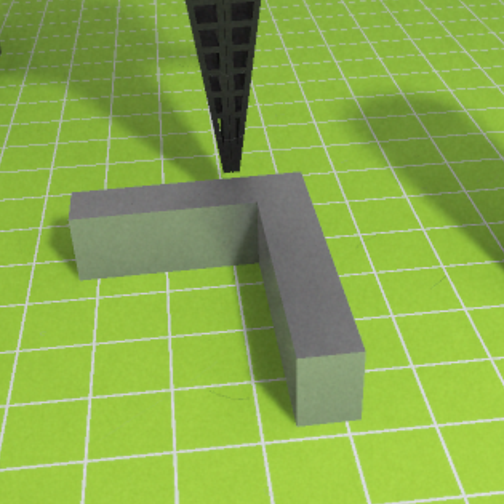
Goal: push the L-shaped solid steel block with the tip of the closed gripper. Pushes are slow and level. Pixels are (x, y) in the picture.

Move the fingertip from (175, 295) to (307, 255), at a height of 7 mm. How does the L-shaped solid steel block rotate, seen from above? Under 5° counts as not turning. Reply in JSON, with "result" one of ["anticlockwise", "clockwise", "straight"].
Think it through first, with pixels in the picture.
In the picture, it goes mostly right.
The center of mass is at (243, 259). Projected to the push's height, it's at (243, 276).
The push's line passes through the center of mass.
Pushing right, through the center of mass, slides it with almost no turn.
Answer: {"result": "straight"}
